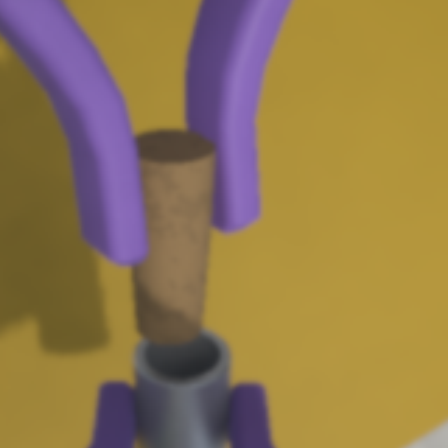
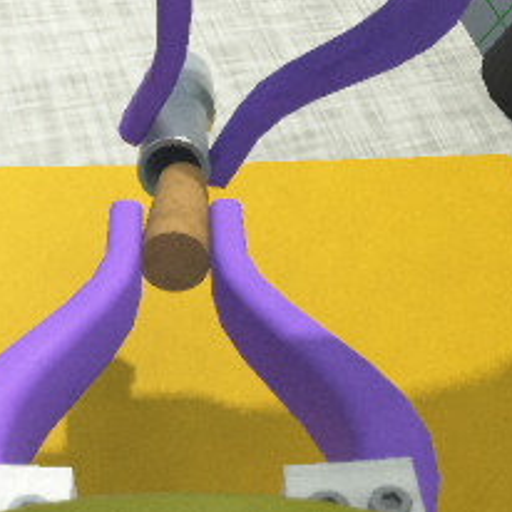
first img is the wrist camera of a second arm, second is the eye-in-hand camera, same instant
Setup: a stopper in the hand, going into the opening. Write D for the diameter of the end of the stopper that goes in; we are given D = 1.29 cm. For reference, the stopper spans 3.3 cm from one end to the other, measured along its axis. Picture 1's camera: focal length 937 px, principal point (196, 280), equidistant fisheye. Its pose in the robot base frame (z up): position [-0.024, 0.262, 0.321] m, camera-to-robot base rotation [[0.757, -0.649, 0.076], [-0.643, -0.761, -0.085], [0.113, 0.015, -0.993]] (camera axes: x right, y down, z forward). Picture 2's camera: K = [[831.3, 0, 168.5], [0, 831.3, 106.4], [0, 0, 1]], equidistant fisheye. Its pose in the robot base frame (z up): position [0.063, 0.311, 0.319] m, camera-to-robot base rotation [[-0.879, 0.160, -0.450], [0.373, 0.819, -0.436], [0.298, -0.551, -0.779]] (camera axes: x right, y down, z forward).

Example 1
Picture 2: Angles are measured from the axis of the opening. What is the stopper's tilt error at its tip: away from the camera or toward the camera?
The tip is off by 3° toward the camera.
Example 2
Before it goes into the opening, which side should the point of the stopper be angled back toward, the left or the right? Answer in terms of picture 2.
It should be angled back toward the left.
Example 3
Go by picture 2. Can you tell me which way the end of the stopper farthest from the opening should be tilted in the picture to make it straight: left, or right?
Right
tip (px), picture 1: (169, 325)
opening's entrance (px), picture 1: (182, 353)
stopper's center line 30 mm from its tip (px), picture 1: (170, 161)
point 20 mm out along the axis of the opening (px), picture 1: (183, 256)
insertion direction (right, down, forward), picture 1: [-0.01, 0.82, 0.57]
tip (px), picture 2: (182, 185)
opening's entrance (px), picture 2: (173, 171)
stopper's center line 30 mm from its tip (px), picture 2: (174, 255)
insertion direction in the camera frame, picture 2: [0.03, -0.32, 0.95]
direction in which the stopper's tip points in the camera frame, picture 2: [0.07, -0.37, 0.93]
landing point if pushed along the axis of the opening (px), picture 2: (183, 173)
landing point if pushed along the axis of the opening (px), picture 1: (169, 356)
